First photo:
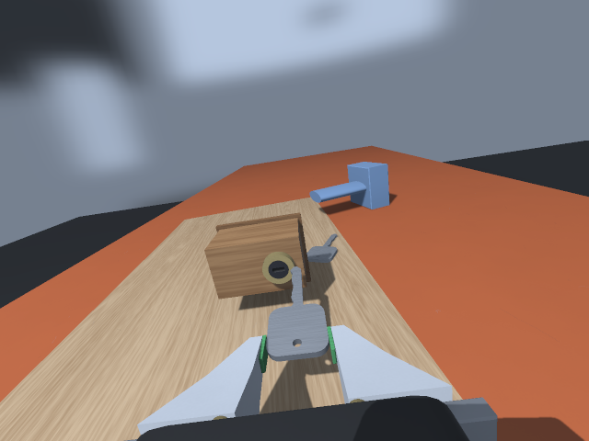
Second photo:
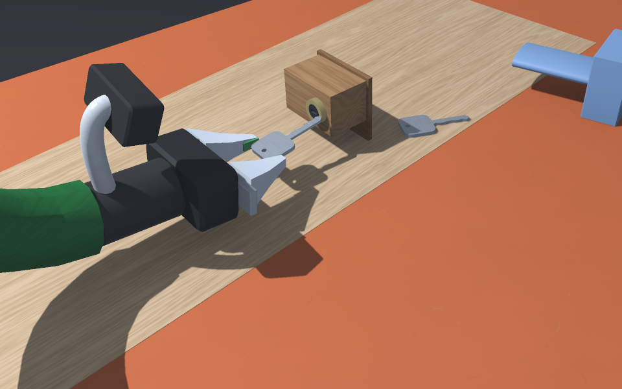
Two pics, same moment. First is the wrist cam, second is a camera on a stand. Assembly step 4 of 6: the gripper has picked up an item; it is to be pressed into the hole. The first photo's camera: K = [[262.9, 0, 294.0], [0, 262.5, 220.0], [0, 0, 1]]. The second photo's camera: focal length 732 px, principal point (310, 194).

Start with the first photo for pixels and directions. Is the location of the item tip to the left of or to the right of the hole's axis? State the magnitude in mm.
Right, 11 mm
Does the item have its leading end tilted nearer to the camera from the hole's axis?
Yes
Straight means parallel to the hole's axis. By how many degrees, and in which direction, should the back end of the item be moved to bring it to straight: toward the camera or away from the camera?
8°, toward the camera
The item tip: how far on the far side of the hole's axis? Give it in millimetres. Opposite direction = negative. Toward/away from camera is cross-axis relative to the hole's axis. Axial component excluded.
-2
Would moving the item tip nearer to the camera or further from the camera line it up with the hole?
Further
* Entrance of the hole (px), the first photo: (278, 269)
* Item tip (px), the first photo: (295, 268)
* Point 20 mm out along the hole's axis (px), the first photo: (276, 287)
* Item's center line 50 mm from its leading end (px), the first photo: (297, 335)
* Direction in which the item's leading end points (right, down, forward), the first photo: [-0.01, -0.44, 0.90]
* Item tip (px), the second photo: (320, 117)
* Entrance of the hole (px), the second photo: (313, 111)
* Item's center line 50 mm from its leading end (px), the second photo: (269, 148)
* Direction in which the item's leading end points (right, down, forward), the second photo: [0.78, -0.51, 0.37]
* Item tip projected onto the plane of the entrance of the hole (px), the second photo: (322, 117)
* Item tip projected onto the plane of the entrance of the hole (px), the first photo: (295, 267)
